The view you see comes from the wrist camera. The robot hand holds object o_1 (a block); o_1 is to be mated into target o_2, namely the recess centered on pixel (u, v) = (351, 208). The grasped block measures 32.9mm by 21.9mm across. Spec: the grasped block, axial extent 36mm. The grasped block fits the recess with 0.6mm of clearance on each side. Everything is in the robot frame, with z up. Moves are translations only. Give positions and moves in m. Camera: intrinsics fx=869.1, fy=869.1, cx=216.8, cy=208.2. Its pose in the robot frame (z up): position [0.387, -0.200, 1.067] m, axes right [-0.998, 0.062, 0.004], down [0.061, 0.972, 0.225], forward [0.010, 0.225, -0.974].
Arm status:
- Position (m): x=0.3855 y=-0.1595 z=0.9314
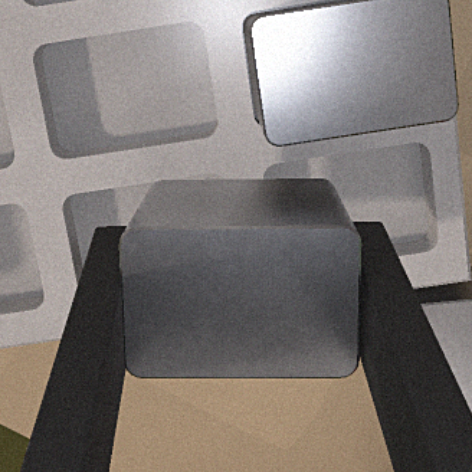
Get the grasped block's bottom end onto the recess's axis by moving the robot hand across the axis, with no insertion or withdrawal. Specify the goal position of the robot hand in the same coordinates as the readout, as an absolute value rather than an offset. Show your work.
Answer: Now at x=0.3855 y=-0.1595 z=0.9314
Move by x=-0.0230 y=0.0010 z=0.0000
x: 0.3855 - 0.0230 = 0.3625
y: -0.1595 + 0.0010 = -0.1585
z: 0.9314 + 0.0000 = 0.9314
Final answer: x=0.3625 y=-0.1585 z=0.9314
